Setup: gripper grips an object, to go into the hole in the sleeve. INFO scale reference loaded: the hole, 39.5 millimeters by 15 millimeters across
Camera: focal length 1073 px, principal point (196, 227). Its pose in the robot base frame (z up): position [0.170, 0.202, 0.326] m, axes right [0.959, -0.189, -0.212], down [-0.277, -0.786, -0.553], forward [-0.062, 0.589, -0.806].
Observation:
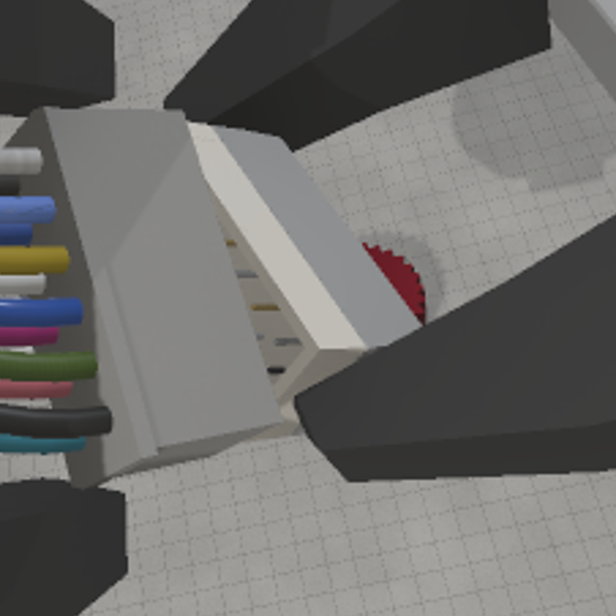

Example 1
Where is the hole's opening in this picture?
(201, 272)
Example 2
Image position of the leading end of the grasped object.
(199, 282)
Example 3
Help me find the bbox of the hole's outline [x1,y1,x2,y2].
[116, 135, 305, 423]
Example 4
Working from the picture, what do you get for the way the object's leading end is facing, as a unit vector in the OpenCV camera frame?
[0.80, -0.05, 0.60]
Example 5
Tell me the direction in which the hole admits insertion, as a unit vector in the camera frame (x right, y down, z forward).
[0.74, 0.04, 0.67]
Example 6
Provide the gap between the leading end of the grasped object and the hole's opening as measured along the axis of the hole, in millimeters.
12
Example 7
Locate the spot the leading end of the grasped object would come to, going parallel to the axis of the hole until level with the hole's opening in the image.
(266, 283)
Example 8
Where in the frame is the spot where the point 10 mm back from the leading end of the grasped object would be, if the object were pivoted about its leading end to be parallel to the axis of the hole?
(134, 281)
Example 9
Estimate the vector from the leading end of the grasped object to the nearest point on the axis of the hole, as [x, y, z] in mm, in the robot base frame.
[-8.3, 7.8, -5.2]
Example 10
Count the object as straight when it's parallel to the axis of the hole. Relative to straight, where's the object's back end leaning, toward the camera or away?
It's leaning away from the camera.
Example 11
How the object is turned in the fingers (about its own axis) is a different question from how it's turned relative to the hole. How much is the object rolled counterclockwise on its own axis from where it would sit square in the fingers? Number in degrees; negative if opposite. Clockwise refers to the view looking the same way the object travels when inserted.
21
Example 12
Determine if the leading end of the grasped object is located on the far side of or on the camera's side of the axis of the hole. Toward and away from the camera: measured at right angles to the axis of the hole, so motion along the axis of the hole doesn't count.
camera's side
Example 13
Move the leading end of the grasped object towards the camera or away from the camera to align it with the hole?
away
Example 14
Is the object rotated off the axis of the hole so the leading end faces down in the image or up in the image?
up
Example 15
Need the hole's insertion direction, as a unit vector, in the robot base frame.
[0.66, 0.22, -0.72]
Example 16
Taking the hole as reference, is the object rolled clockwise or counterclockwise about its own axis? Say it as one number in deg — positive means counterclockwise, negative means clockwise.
-20
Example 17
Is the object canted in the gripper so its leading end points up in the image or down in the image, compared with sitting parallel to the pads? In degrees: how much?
3 degrees up
